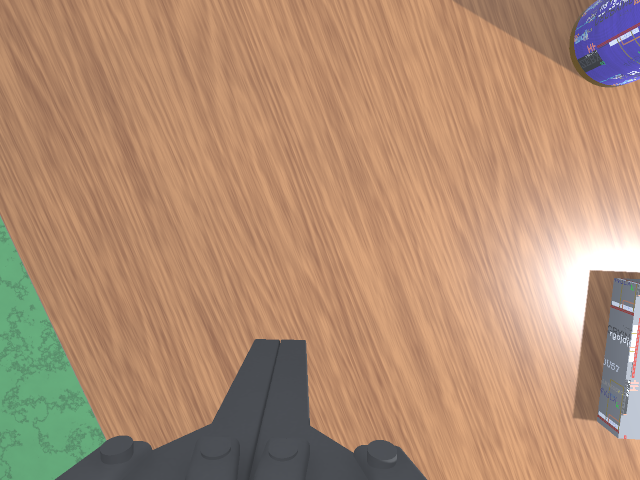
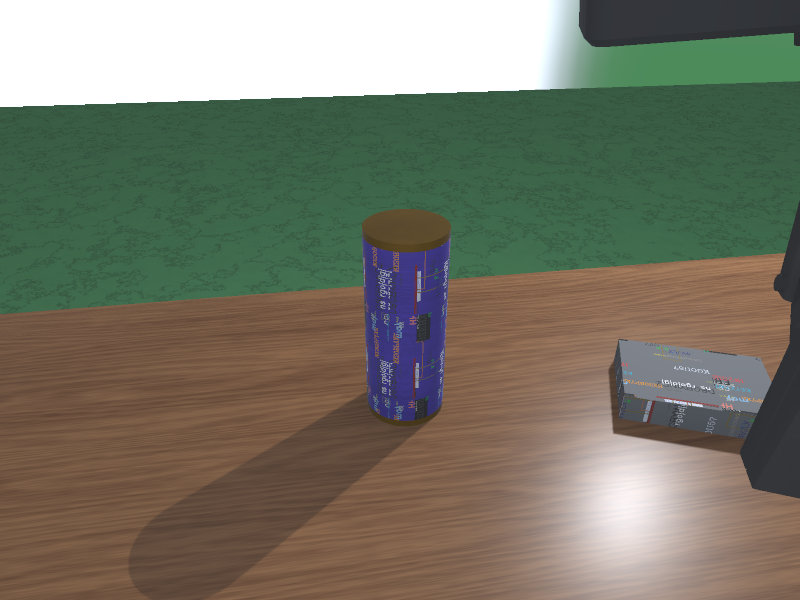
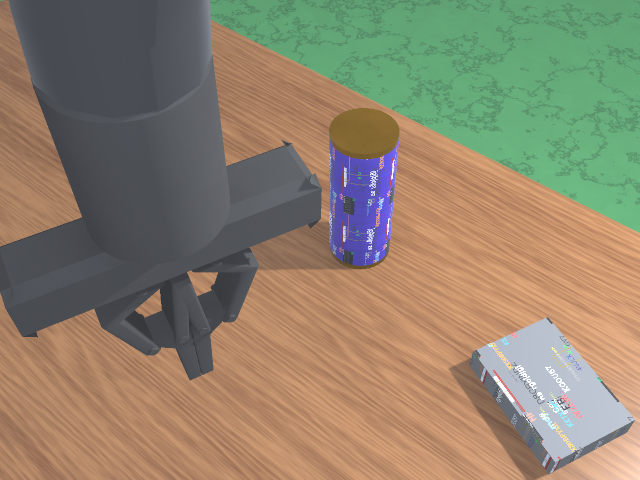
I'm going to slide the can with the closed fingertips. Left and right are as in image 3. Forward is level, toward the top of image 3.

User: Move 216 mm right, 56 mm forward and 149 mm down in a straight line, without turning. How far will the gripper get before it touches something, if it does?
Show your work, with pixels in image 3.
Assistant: Path of the gripper's tip: [196, 364] to [524, 402]
Height above the table: 154 mm to 5 mm
After 241 mm, a finger hits the deck of cards at [512, 405].
Answer: About 241 mm
